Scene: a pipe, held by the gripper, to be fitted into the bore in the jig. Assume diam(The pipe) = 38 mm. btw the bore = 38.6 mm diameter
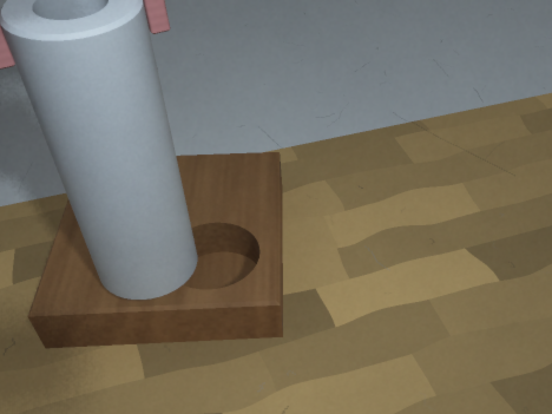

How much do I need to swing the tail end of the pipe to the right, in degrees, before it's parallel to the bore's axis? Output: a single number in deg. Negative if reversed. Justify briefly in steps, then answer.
Tip at (148, 263)
50 mm back along its center line: (117, 158)
If it were straight, that would be at (116, 158)
The difference has a component of 1.2 px to the right
At about 3.12 px/mm, that's 1.2 / 3.12 = 0.4 mm
Its tail end leans asin(0.4 / 50) = 0° that way
Answer: 0
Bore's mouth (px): (212, 254)
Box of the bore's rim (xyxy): [164, 222, 259, 289]
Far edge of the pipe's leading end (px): (142, 231)
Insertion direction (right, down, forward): [0.00, 0.67, 0.74]
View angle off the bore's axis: 46°
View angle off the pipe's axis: 46°
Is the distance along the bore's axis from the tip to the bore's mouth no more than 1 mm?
No
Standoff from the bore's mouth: 4.5 mm
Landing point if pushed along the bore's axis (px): (150, 270)
